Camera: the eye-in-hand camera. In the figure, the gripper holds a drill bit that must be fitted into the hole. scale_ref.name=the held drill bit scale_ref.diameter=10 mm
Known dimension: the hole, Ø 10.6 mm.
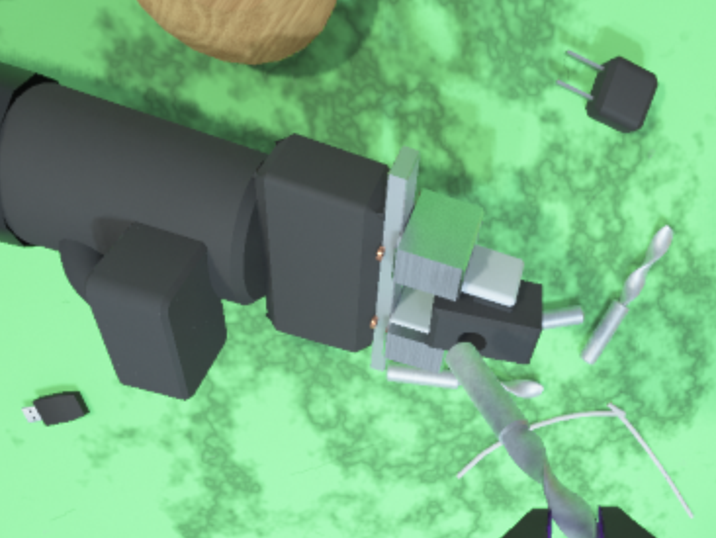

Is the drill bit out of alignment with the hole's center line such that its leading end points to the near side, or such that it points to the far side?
far side
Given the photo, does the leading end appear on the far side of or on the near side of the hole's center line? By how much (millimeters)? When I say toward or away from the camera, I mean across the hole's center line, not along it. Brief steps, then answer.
Leading end at (458, 353), hole at (471, 342)
Gap along the axis ≈ 26.6 mm
Pushed straight in, it lands at (464, 292)
Its miss has a component of 49.1 px to the near side
Scale that way ≈ 2.05 px/mm
Offset = 49.1 / 2.05 = 24.0 mm
Final answer: near side, 24.0 mm
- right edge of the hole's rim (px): (486, 344)
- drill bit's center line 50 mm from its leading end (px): (540, 469)
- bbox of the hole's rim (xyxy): [456, 332, 486, 352]
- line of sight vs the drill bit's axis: 49°
